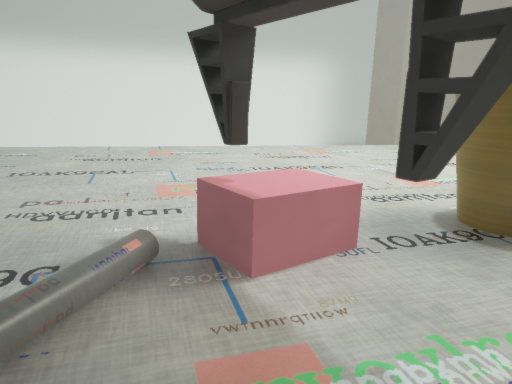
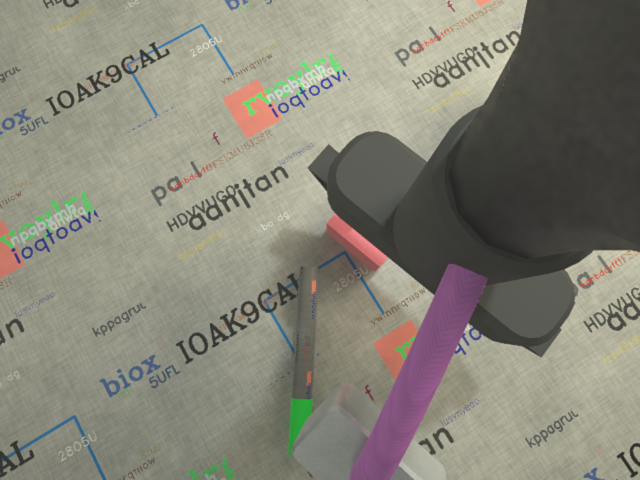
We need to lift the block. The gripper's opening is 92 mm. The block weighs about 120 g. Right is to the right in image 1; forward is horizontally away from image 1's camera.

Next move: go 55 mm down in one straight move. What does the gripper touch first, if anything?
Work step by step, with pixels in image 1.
Path of the gripper's tip: [302, 157] to [295, 283]
Height above the table: 54 mm to -1 mm
After 19 mm, a finger hits the block at [229, 182].
Answer: The block
